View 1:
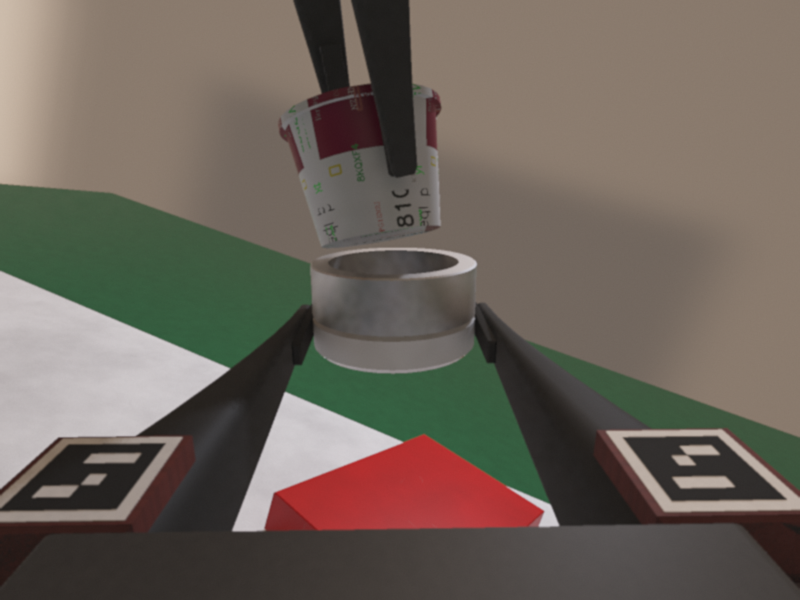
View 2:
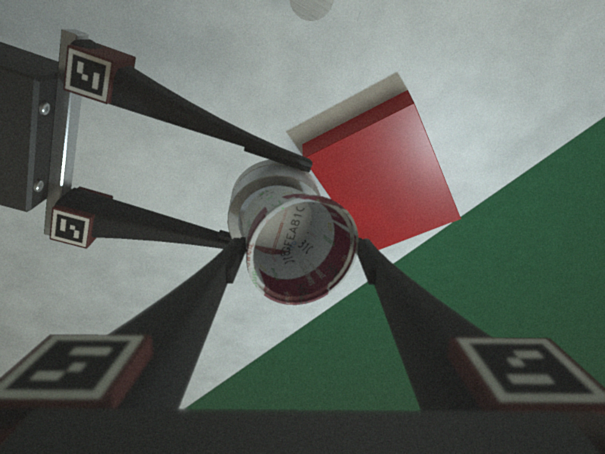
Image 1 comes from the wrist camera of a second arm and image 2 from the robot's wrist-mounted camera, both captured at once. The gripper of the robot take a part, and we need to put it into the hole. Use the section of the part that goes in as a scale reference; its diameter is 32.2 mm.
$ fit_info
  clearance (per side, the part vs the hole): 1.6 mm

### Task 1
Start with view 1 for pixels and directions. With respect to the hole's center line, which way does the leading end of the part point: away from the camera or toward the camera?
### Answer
Toward
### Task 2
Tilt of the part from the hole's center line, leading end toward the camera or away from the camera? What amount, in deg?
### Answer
Toward, 13 deg
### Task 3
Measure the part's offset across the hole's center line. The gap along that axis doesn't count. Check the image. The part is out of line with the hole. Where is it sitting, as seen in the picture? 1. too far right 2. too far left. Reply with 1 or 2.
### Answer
2
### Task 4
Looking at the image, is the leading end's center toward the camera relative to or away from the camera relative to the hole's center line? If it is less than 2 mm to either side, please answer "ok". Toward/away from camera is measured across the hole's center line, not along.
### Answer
ok
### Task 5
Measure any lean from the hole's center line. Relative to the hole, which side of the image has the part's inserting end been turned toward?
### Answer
Right
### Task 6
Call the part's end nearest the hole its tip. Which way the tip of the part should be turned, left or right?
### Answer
It should be turned to the left.
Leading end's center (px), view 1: (381, 237)
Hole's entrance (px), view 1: (393, 260)
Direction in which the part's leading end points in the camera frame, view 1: [0.17, 0.98, 0.04]
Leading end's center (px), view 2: (279, 222)
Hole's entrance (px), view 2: (277, 222)
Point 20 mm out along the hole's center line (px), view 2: (279, 244)
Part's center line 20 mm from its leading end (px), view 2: (294, 240)
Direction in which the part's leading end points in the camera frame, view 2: [-0.35, -0.36, 0.87]
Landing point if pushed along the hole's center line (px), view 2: (278, 215)
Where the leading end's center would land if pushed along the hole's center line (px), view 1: (381, 261)
